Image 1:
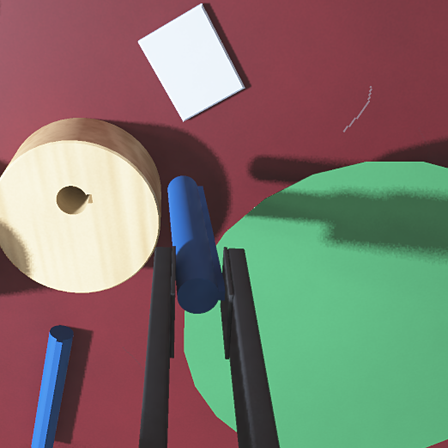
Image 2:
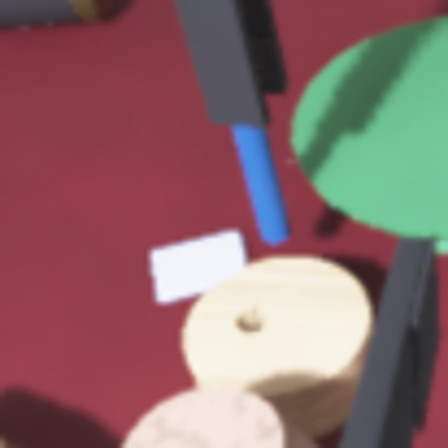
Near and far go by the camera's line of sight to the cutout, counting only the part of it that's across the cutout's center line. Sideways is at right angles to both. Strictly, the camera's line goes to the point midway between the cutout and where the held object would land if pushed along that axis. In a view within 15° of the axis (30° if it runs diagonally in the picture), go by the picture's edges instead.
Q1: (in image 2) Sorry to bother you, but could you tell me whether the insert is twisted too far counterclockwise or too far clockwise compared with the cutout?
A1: Clockwise
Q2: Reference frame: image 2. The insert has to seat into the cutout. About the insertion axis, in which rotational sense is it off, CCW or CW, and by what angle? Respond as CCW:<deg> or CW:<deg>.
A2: CW:6
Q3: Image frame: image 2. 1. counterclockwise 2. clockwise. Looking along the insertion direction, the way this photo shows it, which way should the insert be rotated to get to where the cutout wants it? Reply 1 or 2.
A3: 1
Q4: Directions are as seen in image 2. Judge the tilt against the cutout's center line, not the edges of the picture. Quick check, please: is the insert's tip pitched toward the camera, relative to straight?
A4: Yes
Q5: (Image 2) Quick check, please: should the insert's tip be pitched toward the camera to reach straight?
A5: No
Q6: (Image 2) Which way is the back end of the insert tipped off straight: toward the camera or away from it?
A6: The back end is tipped away from the camera.
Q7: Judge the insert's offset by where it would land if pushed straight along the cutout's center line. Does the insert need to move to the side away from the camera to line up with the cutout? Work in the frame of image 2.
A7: No
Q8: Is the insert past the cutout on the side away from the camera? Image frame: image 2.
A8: Yes
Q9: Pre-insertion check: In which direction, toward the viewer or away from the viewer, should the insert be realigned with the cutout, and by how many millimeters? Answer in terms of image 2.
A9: Toward the viewer, 31 mm
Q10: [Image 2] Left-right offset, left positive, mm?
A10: -13 mm
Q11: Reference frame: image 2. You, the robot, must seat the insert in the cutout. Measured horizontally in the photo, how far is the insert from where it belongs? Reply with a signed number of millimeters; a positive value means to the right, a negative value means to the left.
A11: +13 mm
